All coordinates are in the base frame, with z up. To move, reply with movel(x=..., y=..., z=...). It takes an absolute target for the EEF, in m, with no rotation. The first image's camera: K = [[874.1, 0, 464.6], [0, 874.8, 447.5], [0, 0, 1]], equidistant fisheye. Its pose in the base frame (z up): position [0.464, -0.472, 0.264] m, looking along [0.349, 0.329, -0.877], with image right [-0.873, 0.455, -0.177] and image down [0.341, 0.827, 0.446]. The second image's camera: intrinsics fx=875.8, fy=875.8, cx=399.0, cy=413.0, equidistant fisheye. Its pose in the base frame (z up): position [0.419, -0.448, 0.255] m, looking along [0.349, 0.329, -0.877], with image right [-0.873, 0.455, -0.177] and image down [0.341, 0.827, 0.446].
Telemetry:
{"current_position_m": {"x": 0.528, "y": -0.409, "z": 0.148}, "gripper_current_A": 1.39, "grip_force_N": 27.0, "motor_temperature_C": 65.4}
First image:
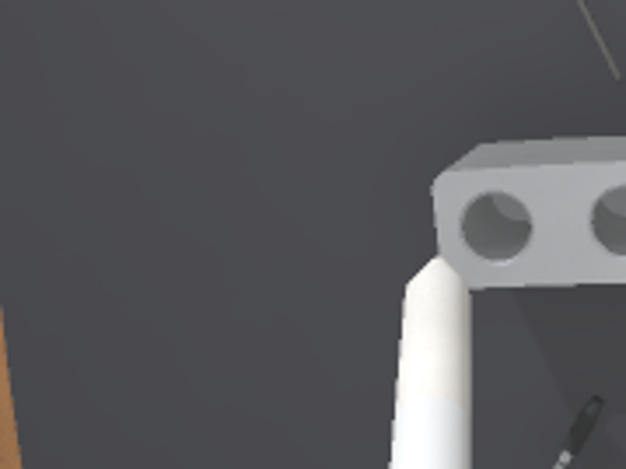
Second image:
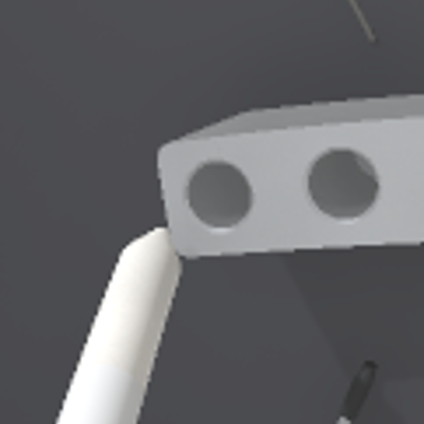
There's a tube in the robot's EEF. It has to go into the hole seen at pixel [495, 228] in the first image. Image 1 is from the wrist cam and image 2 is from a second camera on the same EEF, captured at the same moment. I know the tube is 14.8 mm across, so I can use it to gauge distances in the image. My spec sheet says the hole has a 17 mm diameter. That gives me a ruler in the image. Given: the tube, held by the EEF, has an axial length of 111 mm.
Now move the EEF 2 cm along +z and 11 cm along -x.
movel(x=0.418, y=-0.409, z=0.168)

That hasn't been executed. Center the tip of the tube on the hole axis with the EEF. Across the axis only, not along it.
movel(x=0.513, y=-0.410, z=0.148)
